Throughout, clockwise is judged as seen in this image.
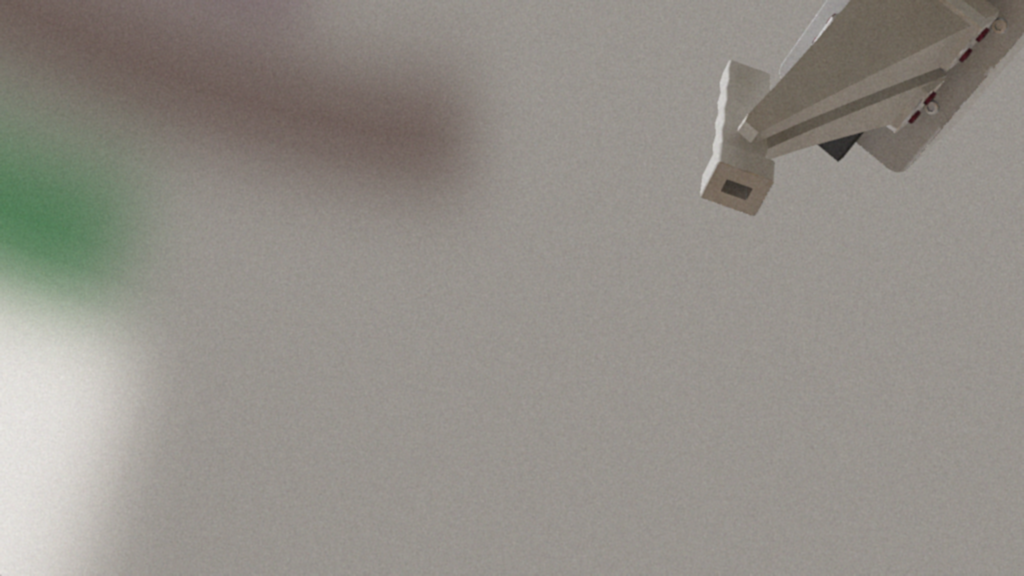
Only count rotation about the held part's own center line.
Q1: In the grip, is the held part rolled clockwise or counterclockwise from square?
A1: Counterclockwise

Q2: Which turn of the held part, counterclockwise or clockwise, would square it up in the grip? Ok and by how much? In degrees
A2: 7.2 degrees clockwise
